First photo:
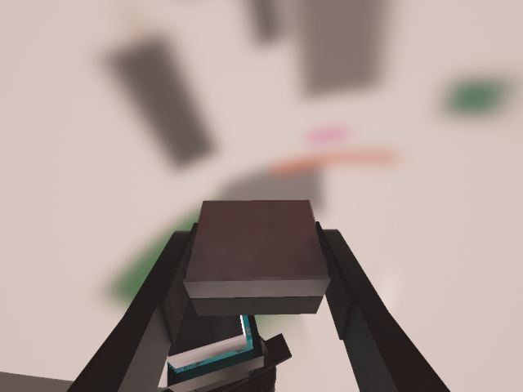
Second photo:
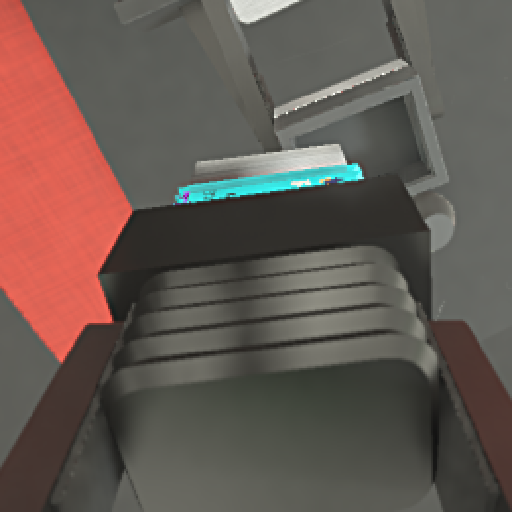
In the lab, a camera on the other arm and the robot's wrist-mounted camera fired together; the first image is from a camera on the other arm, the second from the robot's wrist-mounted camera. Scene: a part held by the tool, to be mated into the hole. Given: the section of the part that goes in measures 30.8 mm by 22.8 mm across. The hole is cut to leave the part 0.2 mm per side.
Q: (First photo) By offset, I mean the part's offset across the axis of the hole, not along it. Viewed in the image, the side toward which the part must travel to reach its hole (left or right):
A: Right
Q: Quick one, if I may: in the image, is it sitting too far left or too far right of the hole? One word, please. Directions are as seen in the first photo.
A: left
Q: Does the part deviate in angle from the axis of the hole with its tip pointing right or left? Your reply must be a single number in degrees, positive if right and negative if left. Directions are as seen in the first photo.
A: 0
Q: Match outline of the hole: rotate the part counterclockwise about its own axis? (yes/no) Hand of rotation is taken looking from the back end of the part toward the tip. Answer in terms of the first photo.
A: yes
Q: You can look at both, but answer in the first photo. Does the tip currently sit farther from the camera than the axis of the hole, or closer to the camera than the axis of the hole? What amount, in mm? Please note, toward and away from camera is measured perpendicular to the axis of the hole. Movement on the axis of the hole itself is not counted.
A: closer, 1.0 mm
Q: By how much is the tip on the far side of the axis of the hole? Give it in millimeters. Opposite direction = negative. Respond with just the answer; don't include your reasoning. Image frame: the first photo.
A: -1.0
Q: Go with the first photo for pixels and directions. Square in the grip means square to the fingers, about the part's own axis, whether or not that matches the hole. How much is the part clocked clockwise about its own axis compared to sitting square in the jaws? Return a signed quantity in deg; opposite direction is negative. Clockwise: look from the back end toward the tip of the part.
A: -8
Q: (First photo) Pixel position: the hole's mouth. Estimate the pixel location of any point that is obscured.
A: (257, 272)
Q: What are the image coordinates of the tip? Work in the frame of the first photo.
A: (204, 316)
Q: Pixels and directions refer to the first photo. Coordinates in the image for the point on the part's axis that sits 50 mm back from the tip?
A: (219, 350)
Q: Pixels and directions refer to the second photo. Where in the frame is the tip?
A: (275, 198)
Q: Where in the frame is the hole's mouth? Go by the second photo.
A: (364, 157)
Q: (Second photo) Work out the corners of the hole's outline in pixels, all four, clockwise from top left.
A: (292, 139), (408, 94), (432, 175), (323, 215)
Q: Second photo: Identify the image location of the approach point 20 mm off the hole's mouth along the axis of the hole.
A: (376, 185)
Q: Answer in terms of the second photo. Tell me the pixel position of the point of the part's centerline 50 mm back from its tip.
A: (277, 332)
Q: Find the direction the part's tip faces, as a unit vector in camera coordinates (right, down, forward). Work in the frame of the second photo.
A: [-0.04, -0.45, 0.89]
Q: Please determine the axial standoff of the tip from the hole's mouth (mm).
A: 23.1 mm
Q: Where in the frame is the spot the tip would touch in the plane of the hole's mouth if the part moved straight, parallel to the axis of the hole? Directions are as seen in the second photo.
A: (275, 164)
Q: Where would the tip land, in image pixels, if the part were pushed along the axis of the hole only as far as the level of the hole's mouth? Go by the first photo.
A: (194, 291)
